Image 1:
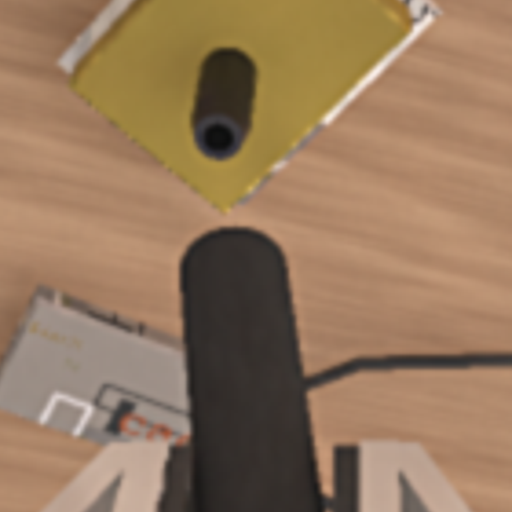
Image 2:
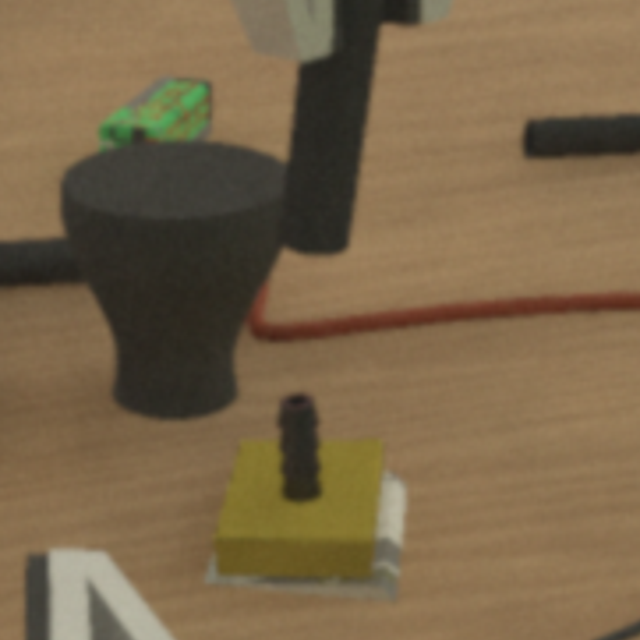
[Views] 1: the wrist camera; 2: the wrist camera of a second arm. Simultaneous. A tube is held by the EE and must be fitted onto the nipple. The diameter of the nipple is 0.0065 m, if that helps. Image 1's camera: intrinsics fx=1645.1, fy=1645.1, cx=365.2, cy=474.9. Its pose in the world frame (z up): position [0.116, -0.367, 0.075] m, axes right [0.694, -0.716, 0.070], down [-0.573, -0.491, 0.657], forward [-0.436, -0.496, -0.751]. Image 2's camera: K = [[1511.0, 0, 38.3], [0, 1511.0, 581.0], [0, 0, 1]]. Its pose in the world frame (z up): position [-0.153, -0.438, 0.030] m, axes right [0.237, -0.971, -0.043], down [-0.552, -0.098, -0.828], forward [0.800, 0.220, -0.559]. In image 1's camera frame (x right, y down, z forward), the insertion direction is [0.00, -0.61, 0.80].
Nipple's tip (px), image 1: (218, 137)
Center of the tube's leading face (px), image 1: (233, 269)
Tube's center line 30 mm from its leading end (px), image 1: (258, 493)
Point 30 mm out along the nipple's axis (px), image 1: (194, 287)
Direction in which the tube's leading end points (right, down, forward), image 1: [-0.12, -0.68, 0.72]
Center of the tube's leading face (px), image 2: (313, 244)
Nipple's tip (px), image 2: (297, 400)
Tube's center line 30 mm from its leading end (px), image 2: (342, 24)
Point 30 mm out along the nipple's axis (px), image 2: (287, 206)
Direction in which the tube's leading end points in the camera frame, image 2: [-0.02, 0.83, 0.56]
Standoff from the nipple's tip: 24.1 mm
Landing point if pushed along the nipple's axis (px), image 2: (319, 397)
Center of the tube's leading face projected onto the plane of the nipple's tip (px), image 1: (248, 151)

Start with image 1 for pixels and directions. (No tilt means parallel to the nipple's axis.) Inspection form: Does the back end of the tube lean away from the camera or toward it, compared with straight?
The back end leans 5° away from the camera.

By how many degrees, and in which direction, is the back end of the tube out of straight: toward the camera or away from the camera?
5°, away from the camera

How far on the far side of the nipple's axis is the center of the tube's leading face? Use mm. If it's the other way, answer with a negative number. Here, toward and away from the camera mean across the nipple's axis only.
1.0

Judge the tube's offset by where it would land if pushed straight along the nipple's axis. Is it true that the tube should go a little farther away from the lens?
No

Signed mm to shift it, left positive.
3.2 mm
